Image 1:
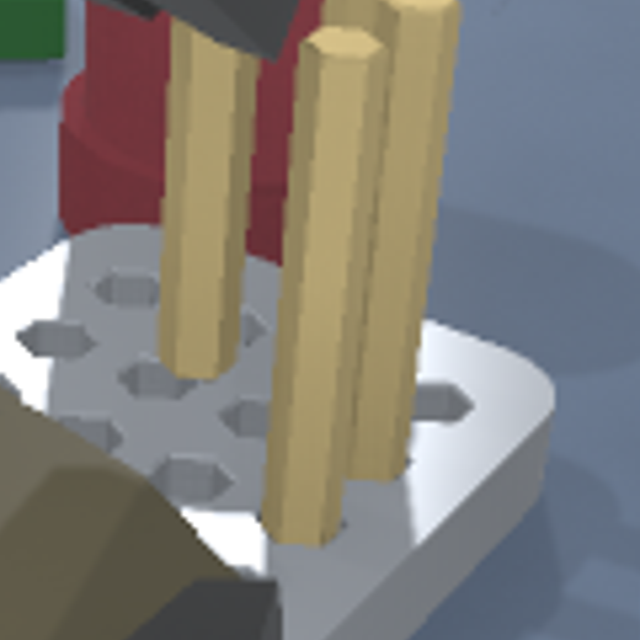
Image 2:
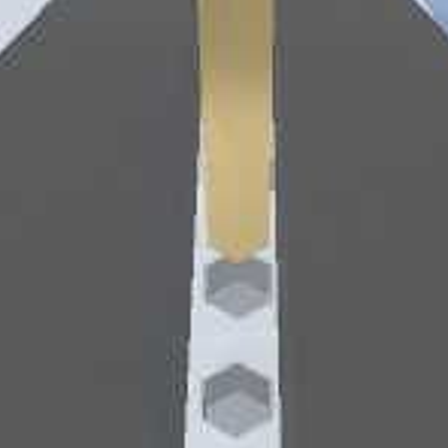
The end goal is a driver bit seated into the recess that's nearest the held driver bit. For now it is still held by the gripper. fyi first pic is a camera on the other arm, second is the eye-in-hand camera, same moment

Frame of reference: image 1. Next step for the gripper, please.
It's lined up and straight, so push it straight in.
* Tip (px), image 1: (196, 363)
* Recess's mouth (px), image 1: (190, 476)
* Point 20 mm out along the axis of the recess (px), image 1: (202, 256)
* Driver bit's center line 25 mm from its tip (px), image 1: (214, 63)
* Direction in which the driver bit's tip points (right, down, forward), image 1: [-0.15, 0.79, 0.59]
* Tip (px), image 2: (238, 232)
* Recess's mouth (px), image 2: (239, 281)
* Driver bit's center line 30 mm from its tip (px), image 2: (236, 61)
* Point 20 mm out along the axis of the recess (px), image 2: (238, 184)
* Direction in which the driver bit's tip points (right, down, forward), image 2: [-0.04, 0.54, 0.84]
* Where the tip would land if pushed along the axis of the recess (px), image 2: (239, 280)
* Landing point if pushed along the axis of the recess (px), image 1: (190, 476)
